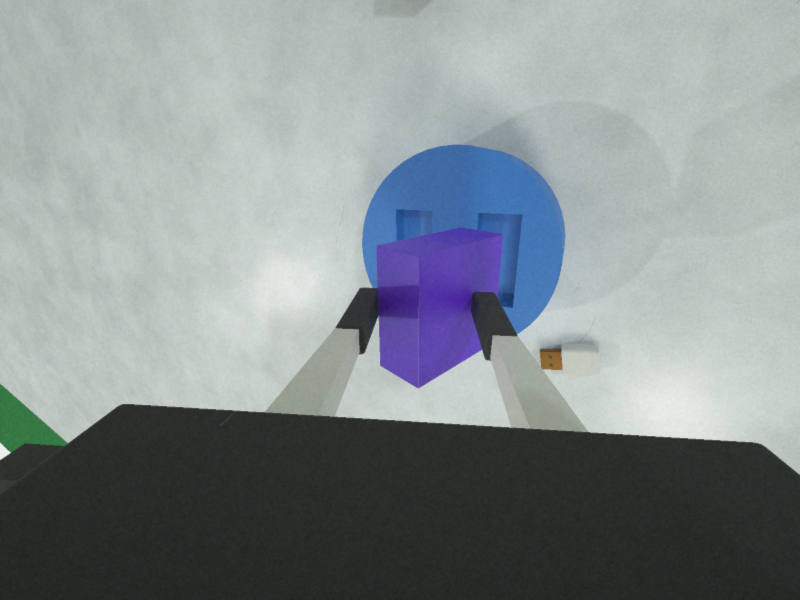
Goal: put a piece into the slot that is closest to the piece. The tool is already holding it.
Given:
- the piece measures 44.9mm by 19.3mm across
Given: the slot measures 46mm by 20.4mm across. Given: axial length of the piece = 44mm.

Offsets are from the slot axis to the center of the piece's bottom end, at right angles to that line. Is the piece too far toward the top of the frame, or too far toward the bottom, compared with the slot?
Too far toward the bottom
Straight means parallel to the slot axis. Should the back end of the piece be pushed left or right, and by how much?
Right, 21.6°
